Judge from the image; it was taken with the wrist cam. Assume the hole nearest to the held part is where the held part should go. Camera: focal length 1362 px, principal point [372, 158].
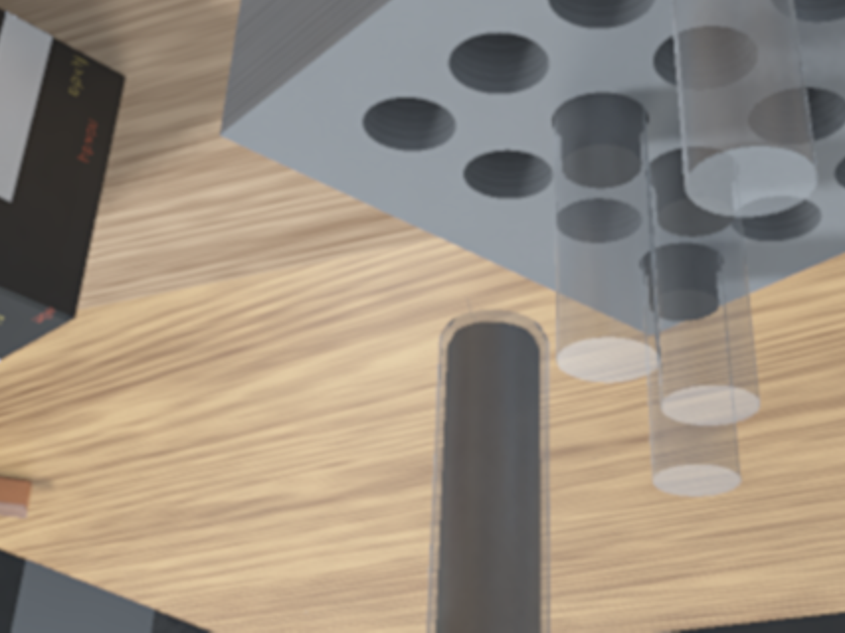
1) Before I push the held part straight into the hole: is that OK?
Yes. It's lined up and straight, so push it straight in.
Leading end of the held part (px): [493, 332]
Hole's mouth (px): [498, 64]
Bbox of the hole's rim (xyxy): [448, 32, 549, 94]
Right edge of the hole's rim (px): [549, 64]
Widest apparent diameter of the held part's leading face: 98 px
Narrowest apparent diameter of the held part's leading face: 44 px
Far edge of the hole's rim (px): [498, 94]
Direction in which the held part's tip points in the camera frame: [0.07, -0.83, 0.56]
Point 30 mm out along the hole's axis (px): [494, 324]
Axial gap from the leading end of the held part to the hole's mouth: 30.8 mm
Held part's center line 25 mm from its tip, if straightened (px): [488, 611]
